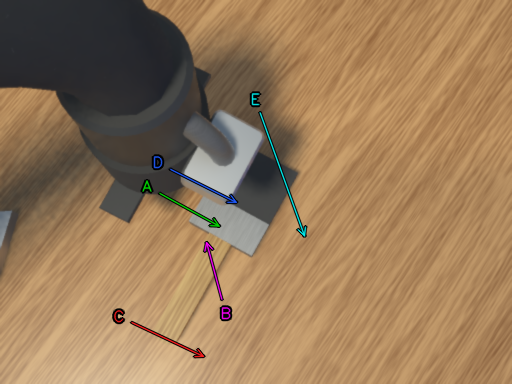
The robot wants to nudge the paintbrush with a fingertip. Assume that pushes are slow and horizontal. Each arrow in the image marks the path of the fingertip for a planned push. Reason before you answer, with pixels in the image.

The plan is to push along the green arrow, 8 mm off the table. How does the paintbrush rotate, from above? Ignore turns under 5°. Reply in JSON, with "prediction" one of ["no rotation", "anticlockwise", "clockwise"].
Center of mass: [226, 229]
Path: [159, 193] to [218, 226]
Looking along the push, its line passes 1 mm right of the center of mass.
That leaves almost no lever to turn it.
Answer: {"prediction": "no rotation"}
